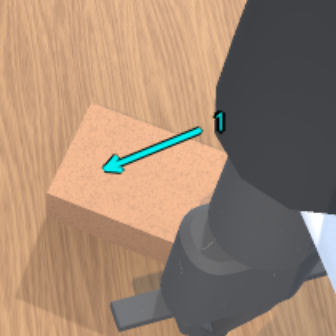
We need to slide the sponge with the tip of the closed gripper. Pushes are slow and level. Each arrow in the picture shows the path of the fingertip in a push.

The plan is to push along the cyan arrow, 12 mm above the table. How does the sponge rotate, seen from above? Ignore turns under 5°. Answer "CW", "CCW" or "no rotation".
CCW

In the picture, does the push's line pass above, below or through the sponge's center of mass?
Above it

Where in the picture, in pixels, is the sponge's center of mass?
[150, 190]
